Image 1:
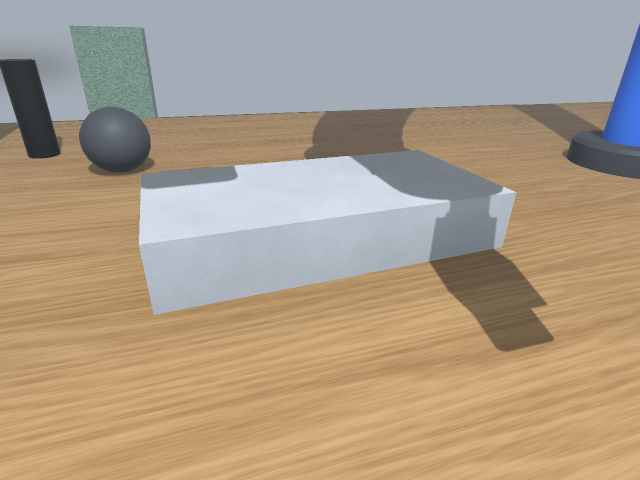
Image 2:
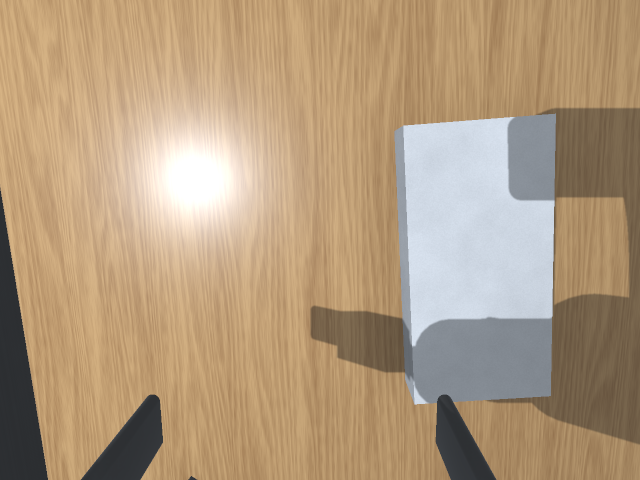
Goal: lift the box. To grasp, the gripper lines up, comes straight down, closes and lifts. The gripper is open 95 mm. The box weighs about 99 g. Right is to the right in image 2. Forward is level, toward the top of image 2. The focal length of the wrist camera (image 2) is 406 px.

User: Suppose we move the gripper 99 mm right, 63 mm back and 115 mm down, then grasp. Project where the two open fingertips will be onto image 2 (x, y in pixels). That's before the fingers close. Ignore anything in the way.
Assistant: (390, 402) and (537, 402)

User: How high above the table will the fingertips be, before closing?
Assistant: 13 mm

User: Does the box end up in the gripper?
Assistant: No.

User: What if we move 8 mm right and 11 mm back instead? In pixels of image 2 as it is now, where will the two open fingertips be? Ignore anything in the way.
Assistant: (187, 447) and (457, 447)

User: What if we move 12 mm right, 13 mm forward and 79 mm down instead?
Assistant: (241, 309) and (419, 309)

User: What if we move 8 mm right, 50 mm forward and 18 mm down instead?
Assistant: (193, 267) and (450, 266)

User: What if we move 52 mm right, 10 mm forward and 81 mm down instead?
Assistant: (315, 312) and (493, 312)

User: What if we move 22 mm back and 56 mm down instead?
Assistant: (210, 393) and (403, 393)

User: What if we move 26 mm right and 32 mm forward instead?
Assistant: (235, 332) and (520, 331)

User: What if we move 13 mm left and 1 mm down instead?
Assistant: (128, 416) and (398, 417)
